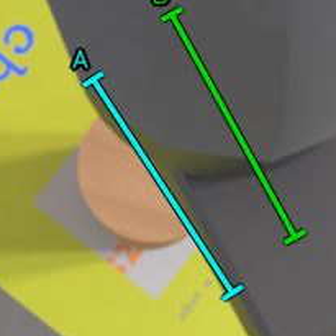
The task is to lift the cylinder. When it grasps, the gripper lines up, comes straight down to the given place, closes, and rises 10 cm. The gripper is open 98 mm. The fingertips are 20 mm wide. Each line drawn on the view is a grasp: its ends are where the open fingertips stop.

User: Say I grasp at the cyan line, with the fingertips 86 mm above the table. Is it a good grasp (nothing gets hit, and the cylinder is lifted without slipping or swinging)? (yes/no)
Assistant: yes
